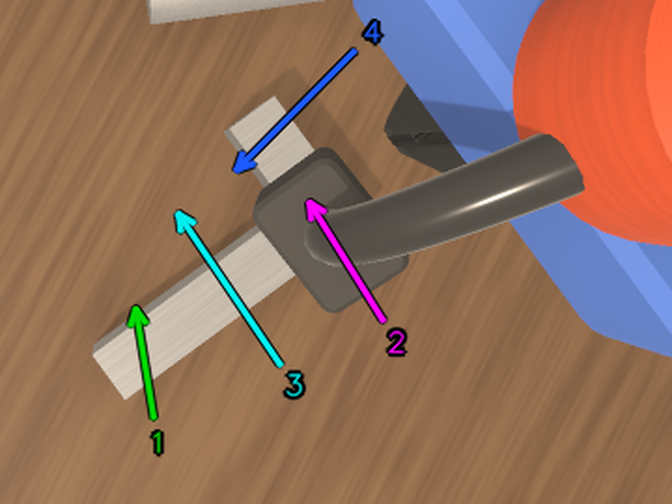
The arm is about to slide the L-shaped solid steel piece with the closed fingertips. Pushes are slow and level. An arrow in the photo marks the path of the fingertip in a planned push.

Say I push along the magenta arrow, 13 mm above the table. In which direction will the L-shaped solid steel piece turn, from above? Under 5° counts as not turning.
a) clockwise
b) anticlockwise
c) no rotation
b
